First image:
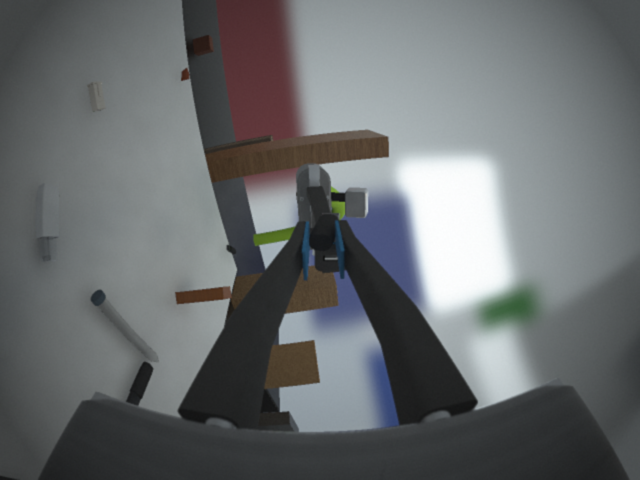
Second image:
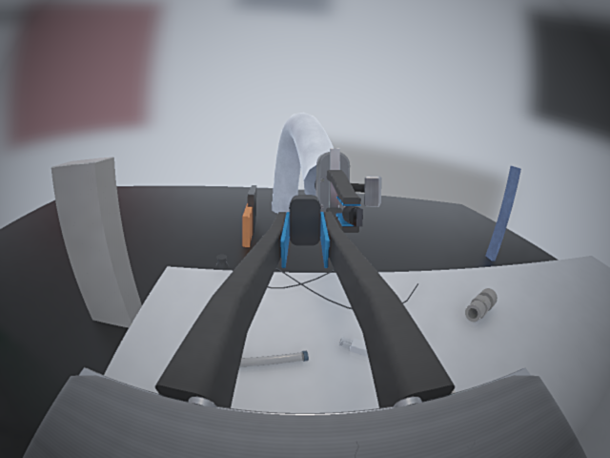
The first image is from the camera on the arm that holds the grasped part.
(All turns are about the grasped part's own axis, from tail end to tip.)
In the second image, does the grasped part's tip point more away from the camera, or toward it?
toward

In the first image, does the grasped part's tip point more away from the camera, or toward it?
away

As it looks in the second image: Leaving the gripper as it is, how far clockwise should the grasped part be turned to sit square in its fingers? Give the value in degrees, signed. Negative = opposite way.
0.0
